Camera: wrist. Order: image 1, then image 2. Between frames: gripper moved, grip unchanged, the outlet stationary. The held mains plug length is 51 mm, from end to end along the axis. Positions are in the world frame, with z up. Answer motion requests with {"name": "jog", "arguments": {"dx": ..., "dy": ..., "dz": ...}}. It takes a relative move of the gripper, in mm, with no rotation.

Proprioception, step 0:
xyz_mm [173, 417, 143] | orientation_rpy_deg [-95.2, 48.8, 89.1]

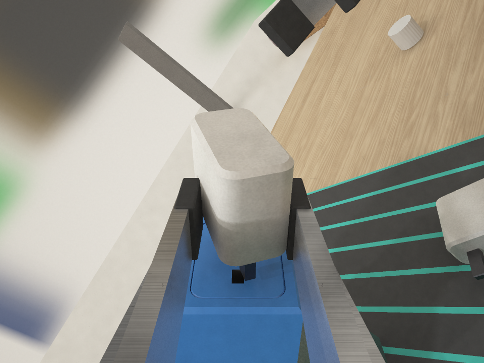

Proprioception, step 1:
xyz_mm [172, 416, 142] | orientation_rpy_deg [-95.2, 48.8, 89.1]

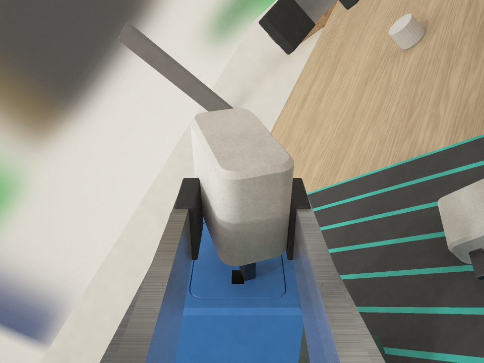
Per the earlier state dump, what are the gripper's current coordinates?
[172, 416, 142]
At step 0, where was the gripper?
[173, 417, 143]
